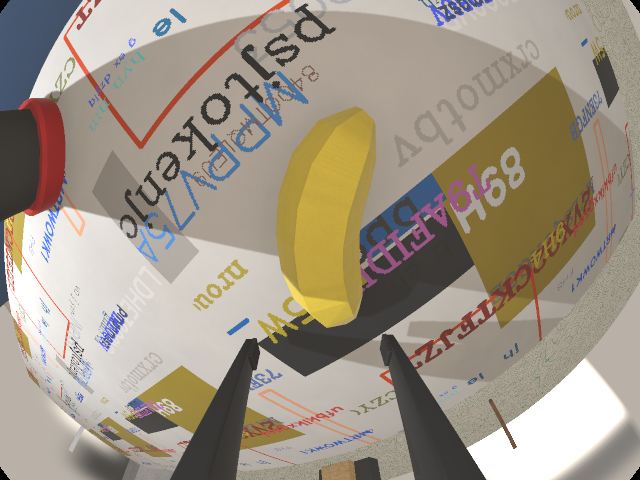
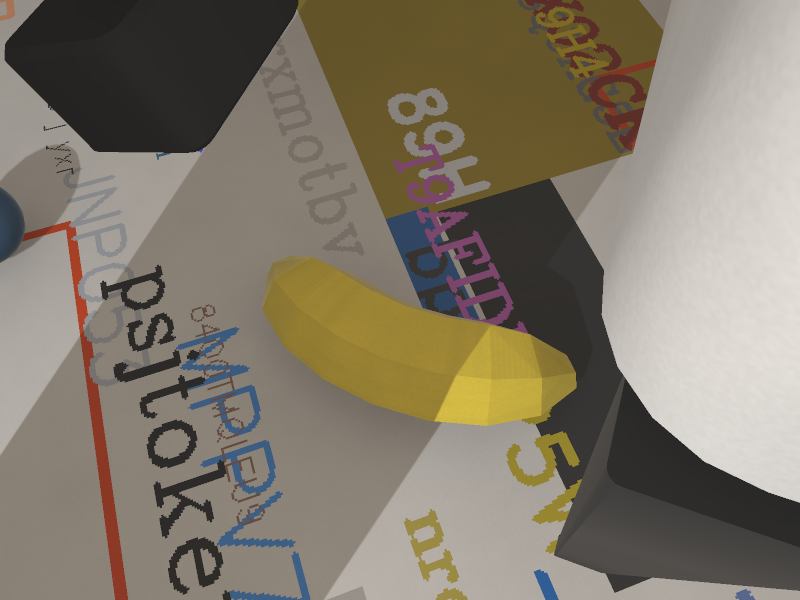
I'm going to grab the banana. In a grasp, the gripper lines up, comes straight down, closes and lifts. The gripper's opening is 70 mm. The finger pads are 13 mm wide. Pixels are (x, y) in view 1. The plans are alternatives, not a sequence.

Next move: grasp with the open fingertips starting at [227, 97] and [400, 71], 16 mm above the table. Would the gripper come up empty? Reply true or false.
true

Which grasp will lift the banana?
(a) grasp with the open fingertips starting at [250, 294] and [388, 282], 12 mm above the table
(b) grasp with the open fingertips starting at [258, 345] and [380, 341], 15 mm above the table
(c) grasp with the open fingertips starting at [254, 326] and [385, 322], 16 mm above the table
(a)

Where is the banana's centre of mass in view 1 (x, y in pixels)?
[327, 233]

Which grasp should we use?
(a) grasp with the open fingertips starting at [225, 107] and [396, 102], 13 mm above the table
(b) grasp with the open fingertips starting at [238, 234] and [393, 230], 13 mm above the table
(b)
